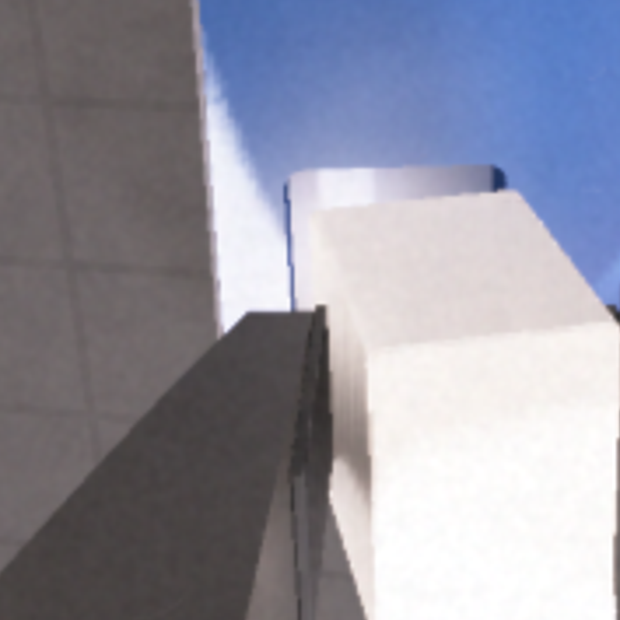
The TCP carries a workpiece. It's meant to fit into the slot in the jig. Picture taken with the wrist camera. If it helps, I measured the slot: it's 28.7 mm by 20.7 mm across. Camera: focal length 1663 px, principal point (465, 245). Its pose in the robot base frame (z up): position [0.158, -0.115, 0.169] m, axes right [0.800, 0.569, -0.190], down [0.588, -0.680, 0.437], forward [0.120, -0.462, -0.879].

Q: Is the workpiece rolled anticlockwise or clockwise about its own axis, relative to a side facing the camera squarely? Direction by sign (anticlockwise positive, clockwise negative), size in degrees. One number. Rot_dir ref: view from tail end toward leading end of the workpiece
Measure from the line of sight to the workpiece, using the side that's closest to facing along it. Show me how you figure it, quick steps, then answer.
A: Across its leading end, its midline runs from (315, 349) to (521, 326)
Square to the camera, that would run from (325, 384) to (514, 292)
So it's rolled about 22° clockwise
=> -22

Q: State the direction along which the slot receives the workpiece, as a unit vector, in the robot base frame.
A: [-0.22, -0.16, -0.96]

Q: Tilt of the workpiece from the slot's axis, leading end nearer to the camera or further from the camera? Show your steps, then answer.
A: Leading end at (420, 338)
20 mm back along its center line: (471, 443)
If it were straight, that would be at (434, 461)
The difference has a component of 12.3 px nearer to the camera
At about 10.52 px/mm, that's 12.3 / 10.52 = 1.2 mm
Its tail end leans asin(1.2 / 20) = 3° that way, so its leading end points further from the camera
=> further

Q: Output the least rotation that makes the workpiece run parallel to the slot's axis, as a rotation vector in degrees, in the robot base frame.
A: [8, -5, -1]

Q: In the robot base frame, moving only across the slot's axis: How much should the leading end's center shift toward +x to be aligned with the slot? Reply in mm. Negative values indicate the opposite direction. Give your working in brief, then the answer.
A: Move to the right ≈ -1.6 mm, along [0.74, 0.62, -0.27]
Move further from the camera ≈ 1.6 mm, along [0.64, -0.77, -0.02]
x: -1.6 × 0.74 + 1.6 × 0.64 = -0.2 mm
=> -0.2

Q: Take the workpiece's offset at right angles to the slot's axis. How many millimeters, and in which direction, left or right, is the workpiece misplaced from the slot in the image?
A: 1.6 mm, right

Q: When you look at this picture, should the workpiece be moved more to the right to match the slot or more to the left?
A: left

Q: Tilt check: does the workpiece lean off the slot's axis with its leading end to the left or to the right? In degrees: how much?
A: left, 9 degrees

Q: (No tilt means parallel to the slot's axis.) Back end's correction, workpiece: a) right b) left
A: b

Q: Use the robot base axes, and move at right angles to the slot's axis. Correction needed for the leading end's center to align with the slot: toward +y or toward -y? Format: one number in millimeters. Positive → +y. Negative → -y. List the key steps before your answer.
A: Move to the right ≈ -1.6 mm, along [0.74, 0.62, -0.27]
Move further from the camera ≈ 1.6 mm, along [0.64, -0.77, -0.02]
y: -1.6 × 0.62 + 1.6 × -0.77 = -2.2 mm
=> -2.2

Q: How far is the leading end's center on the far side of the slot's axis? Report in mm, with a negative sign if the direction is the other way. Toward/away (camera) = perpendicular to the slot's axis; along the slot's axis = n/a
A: -1.6

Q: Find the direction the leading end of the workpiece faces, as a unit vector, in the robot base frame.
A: [-0.29, -0.29, -0.91]

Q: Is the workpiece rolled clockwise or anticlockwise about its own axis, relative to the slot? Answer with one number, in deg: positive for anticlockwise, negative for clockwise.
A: 0
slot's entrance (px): (398, 304)
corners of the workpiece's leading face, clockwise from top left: (308, 208), (521, 188), (521, 456), (322, 481)
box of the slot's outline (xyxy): [282, 163, 507, 435]
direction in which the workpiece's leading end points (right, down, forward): [-0.23, -0.37, 0.90]
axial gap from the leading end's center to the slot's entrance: 9.7 mm
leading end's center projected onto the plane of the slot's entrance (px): (414, 287)
